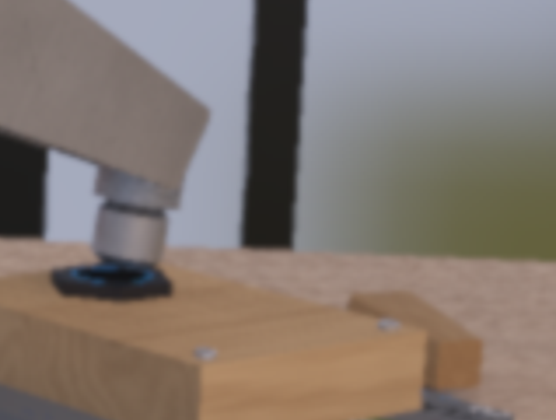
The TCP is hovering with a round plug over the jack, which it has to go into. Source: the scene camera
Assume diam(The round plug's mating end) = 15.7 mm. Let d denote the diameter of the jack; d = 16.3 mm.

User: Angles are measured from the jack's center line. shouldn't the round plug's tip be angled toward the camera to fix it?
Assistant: no

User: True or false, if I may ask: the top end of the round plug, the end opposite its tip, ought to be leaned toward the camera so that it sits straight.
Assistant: True

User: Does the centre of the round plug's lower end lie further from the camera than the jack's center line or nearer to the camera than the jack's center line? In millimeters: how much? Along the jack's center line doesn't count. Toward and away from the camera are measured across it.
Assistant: Hard to tell from this view: probably between 13.0 mm nearer and 4.0 mm further. I'd look again from closer, or from another side.

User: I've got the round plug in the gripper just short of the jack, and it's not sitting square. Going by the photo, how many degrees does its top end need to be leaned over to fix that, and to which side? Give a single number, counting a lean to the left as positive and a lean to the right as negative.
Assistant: 8°

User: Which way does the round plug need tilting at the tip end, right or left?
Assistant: Right

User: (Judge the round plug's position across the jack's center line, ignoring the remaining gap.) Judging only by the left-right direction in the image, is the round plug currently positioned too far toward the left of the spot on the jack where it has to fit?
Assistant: No

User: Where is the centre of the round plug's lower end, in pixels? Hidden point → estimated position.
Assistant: (124, 265)

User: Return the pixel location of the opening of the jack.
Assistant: (112, 274)

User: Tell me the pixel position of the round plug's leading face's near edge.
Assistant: (124, 268)

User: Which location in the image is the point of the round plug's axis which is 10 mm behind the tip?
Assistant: (132, 219)

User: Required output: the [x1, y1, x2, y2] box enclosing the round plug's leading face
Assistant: [99, 260, 149, 270]

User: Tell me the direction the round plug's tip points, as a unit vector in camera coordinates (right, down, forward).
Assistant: [-0.17, 0.96, 0.23]

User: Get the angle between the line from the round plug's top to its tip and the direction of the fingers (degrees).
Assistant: 73

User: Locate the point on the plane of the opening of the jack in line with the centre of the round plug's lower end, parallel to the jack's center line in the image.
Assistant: (124, 276)

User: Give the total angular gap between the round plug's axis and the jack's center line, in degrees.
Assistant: 9
